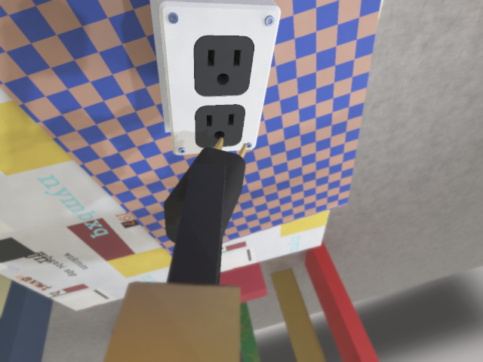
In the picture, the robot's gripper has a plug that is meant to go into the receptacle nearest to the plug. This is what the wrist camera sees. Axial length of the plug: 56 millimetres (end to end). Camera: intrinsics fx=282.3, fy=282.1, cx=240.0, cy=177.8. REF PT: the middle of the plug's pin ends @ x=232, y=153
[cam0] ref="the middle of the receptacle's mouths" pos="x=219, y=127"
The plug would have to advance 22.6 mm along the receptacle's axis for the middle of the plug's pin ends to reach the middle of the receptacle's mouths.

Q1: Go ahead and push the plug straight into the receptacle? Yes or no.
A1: No. Tilt the plug's back end 25.1° right and 18.2° away from the camera, pivoting on its tip. Shift the plug 0.0027 m left and 0.0006 m toward the camera. Then slide it straight in.
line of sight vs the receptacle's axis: 39.7°
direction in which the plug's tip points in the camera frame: [0.26, -0.58, 0.77]
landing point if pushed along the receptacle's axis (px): x=224, y=127
